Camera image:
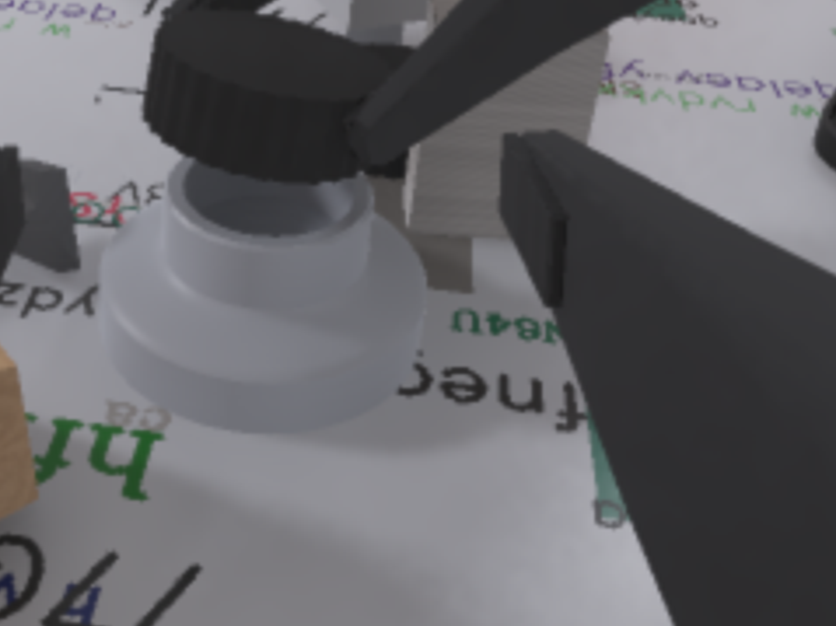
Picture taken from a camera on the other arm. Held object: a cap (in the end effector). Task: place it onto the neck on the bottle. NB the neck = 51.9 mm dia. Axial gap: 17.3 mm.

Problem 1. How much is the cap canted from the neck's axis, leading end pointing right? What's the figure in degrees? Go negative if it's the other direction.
-8
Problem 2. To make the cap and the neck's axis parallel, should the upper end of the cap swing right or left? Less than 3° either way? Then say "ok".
left
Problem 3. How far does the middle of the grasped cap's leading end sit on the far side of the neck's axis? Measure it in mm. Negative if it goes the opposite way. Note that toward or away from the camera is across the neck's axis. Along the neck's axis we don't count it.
-2.3
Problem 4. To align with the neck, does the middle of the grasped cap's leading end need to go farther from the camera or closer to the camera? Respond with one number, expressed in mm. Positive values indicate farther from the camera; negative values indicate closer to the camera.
2.3
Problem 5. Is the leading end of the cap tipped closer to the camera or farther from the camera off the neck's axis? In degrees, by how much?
8° closer
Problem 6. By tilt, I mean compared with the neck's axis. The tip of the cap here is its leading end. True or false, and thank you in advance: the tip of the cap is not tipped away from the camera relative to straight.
True
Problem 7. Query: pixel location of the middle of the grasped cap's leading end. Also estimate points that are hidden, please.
[258, 129]
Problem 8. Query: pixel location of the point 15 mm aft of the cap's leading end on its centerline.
[271, 71]
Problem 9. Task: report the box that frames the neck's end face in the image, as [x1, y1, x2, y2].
[168, 135, 369, 246]
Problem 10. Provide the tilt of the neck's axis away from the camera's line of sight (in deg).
57
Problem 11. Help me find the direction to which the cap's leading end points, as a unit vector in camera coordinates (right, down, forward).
[-0.19, 0.91, 0.38]
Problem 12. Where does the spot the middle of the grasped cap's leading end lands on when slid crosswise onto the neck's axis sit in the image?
[272, 125]
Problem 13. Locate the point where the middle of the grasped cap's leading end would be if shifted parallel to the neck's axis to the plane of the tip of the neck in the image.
[254, 190]
